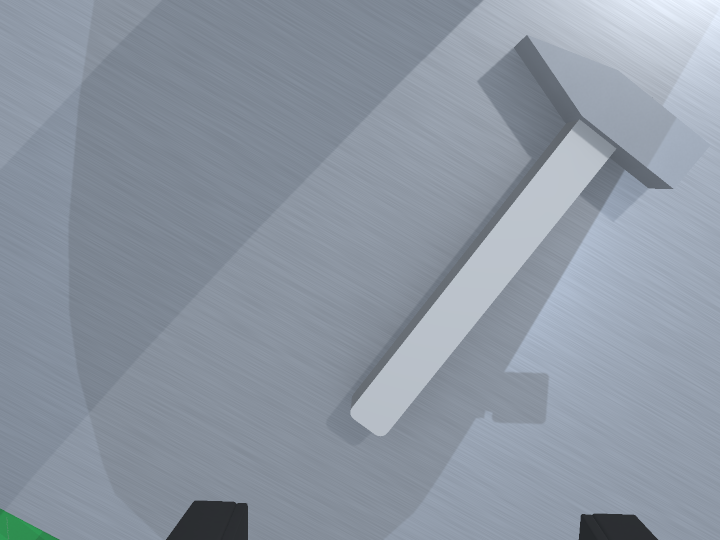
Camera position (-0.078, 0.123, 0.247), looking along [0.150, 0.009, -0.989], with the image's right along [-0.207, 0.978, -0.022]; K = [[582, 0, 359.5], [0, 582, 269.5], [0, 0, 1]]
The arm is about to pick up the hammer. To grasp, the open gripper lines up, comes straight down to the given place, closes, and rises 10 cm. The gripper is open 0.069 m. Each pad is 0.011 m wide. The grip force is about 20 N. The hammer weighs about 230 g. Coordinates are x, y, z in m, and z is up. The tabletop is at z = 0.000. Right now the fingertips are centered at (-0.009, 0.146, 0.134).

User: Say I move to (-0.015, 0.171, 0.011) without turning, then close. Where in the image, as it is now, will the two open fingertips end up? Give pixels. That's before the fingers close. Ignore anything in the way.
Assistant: (372, 354) and (537, 358)

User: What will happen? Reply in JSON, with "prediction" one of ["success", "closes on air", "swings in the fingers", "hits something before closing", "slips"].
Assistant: {"prediction": "swings in the fingers"}

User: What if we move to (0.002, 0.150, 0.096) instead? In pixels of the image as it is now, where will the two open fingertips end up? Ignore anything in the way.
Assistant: (284, 486) and (533, 494)

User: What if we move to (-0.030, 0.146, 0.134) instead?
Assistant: (266, 435) and (604, 445)

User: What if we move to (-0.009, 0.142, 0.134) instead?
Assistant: (228, 522) and (558, 533)
